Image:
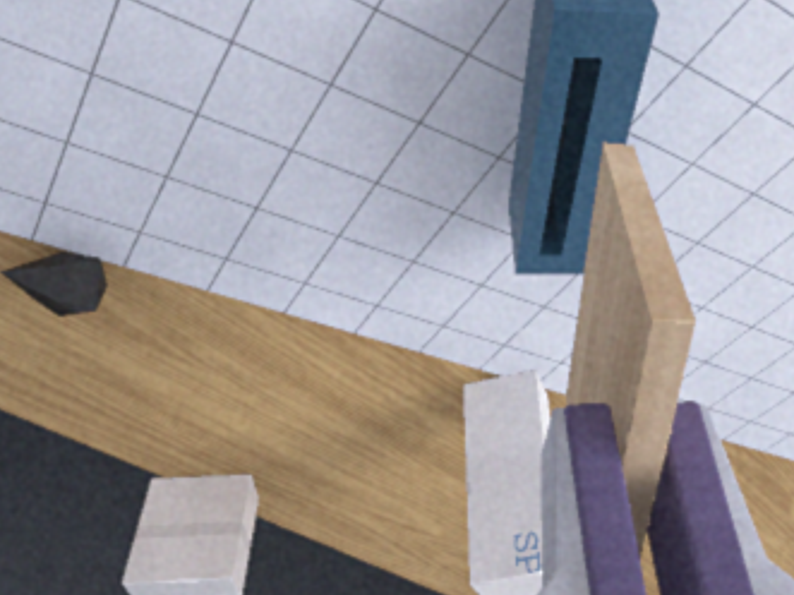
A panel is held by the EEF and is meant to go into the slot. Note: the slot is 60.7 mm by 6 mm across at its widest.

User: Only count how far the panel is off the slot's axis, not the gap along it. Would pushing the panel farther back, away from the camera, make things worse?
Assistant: Yes

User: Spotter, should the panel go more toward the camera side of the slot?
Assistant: Yes

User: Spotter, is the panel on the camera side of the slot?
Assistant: No

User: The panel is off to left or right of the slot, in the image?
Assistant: Right

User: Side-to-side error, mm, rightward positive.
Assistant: 1.5 mm

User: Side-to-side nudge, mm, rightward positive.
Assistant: -1.5 mm

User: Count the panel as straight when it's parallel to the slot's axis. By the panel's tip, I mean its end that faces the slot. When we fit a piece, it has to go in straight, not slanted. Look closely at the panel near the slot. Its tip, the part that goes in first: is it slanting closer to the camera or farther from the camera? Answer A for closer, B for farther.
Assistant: B
